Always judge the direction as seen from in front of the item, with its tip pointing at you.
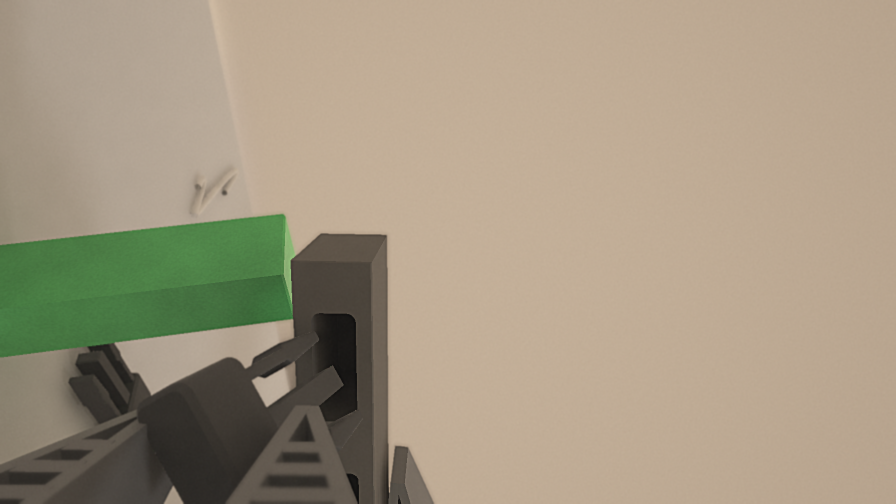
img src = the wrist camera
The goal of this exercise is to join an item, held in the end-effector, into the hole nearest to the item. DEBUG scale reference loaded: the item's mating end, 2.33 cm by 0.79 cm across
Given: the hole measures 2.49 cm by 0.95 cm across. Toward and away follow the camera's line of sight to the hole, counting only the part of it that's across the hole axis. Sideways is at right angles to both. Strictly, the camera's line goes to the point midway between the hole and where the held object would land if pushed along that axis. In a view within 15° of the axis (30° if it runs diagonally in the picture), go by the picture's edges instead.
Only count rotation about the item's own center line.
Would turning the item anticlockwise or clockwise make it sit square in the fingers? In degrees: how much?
31.1 deg anticlockwise
